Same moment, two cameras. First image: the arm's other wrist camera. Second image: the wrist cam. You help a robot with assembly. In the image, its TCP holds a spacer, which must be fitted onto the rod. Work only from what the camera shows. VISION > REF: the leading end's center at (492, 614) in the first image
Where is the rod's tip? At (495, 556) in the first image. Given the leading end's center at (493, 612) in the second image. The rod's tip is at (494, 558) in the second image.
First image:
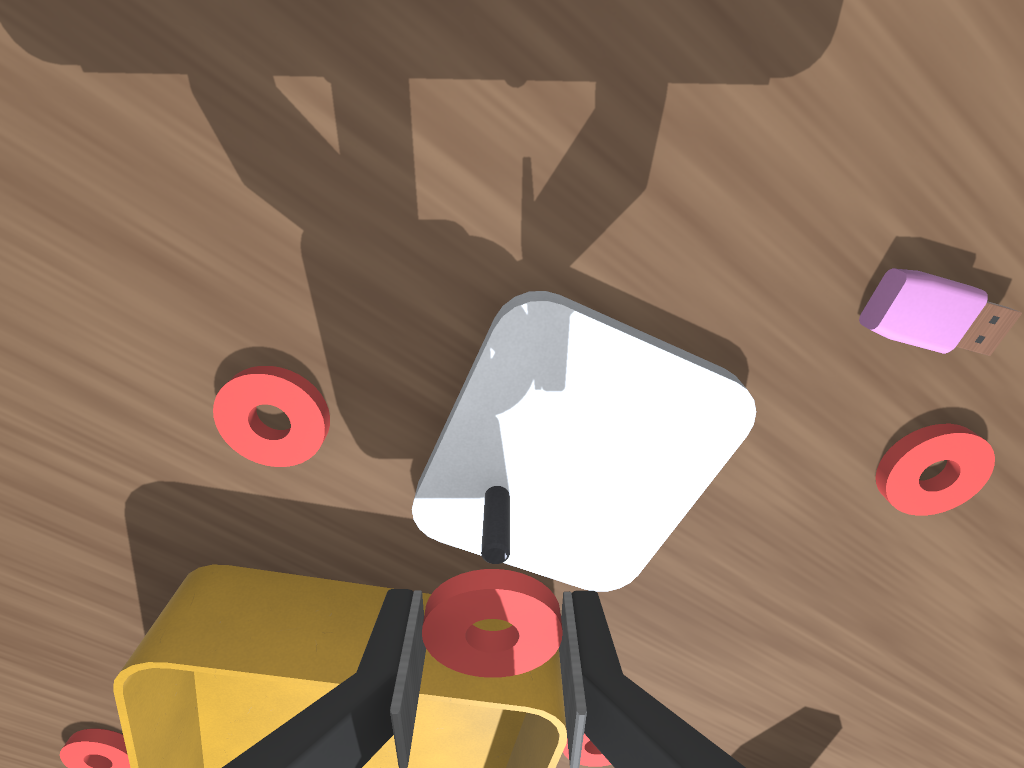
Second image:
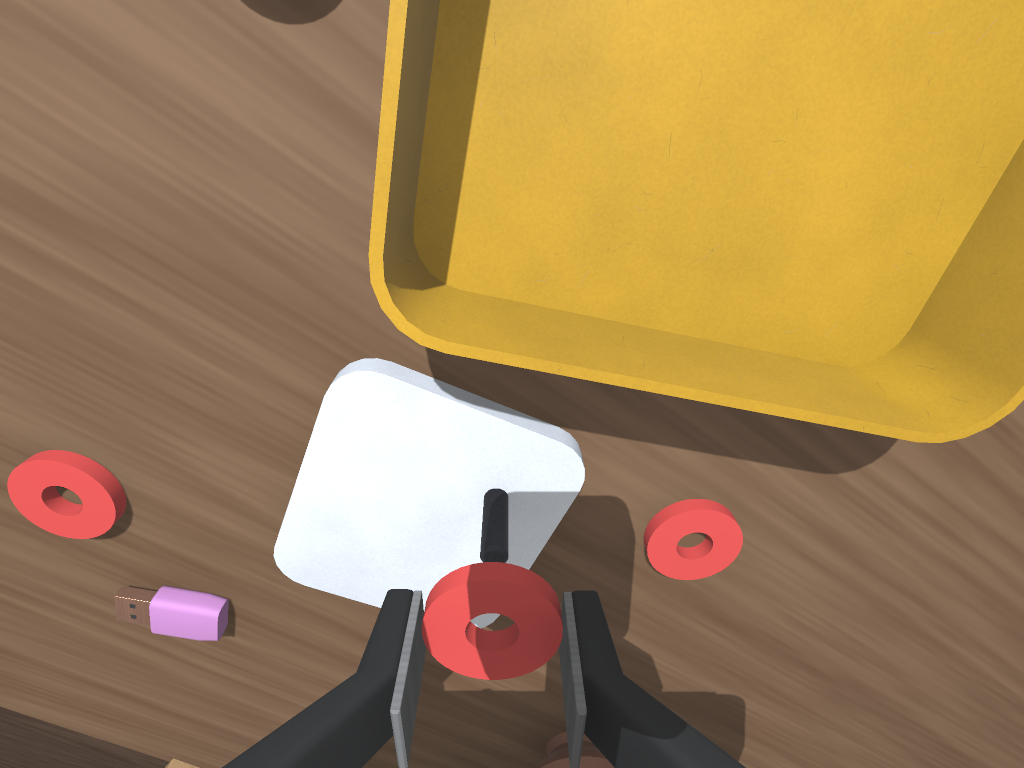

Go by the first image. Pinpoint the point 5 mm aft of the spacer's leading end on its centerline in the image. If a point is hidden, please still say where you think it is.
(492, 635)
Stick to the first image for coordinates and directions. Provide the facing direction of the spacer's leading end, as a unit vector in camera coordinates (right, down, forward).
[-0.01, -0.50, 0.87]
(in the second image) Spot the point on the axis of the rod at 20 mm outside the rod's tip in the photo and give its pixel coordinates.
(491, 629)
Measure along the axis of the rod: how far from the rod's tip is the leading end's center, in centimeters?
1.6 cm
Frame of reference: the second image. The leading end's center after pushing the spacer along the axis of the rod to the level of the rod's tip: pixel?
(494, 556)
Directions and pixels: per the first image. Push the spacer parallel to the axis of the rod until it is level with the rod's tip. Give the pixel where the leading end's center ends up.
(494, 558)
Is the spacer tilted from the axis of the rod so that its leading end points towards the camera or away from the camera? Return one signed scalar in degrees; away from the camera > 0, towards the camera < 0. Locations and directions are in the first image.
-2
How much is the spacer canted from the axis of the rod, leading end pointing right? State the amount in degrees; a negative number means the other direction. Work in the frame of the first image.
0
